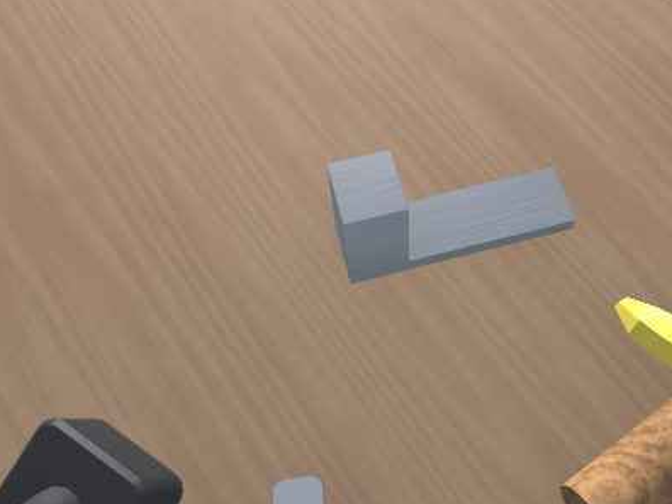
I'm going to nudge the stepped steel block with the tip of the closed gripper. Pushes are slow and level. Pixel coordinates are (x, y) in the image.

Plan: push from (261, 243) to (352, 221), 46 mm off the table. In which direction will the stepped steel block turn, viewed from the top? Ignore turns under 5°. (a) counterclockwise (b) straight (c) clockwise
b
